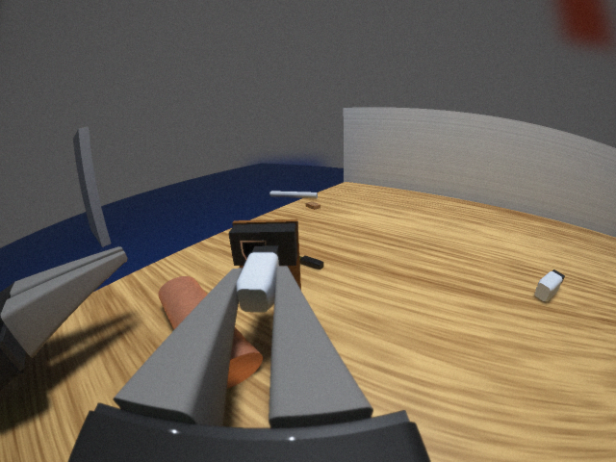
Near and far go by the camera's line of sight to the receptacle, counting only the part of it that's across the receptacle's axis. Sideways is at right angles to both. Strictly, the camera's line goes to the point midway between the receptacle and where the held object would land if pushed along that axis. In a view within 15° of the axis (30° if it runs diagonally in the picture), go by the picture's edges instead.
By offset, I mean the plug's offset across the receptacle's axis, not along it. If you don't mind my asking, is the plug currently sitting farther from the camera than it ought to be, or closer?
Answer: closer
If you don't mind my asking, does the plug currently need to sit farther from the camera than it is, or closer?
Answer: farther
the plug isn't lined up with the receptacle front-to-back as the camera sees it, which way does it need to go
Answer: back, away from the camera
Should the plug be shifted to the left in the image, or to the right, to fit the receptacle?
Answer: It should be shifted to the left.
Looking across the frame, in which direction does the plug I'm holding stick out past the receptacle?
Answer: To the right.
